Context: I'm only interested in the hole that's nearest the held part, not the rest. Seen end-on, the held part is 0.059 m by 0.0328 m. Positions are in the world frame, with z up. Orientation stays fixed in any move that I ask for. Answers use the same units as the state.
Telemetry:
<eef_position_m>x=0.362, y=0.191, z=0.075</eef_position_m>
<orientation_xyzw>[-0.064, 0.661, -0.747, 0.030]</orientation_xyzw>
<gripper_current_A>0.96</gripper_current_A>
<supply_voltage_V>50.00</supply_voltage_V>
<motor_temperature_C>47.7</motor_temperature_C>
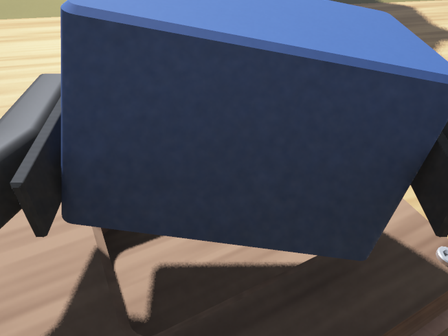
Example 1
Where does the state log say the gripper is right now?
x=0.362, y=0.191, z=0.075
